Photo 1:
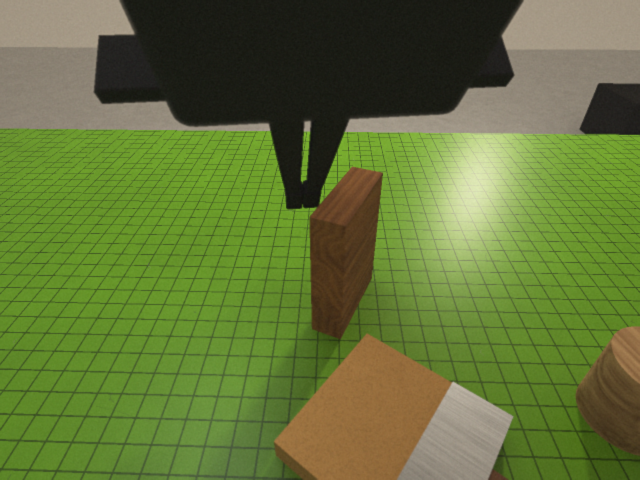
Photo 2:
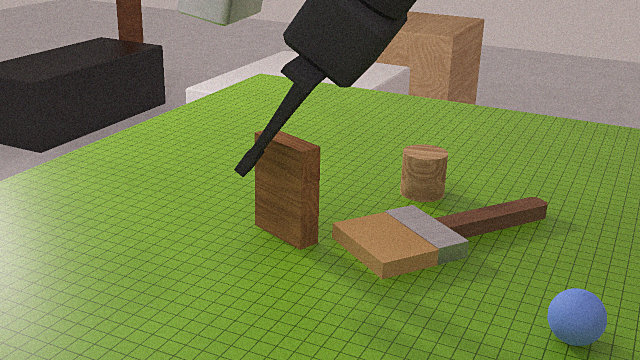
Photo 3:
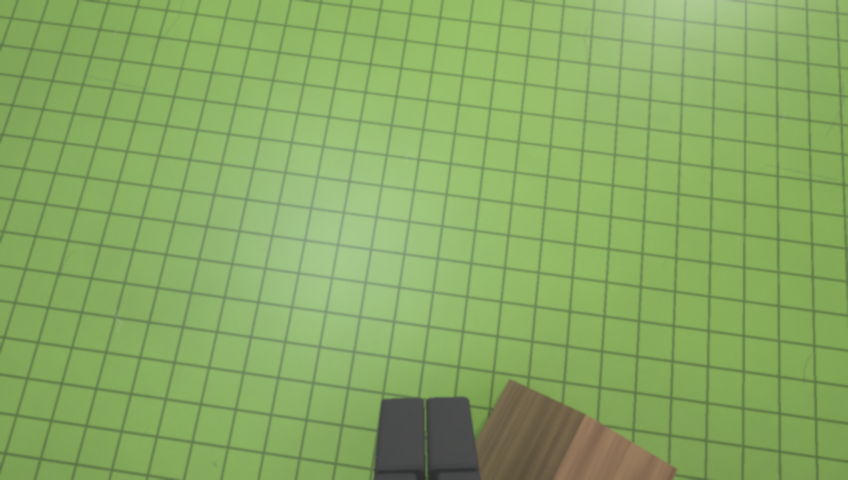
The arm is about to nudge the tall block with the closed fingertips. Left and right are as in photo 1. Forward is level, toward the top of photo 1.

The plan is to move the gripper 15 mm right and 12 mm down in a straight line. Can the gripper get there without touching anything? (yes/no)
no
